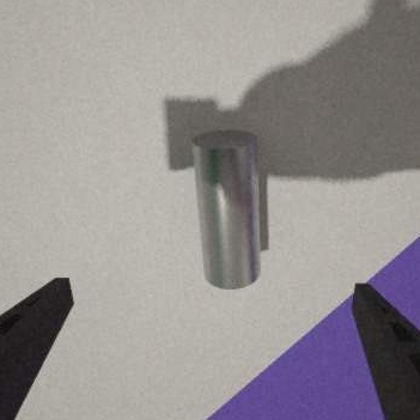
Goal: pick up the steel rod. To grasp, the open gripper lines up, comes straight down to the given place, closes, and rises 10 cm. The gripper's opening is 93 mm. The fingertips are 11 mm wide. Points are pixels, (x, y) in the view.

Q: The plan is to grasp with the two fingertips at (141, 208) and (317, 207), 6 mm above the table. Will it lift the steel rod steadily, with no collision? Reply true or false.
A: true
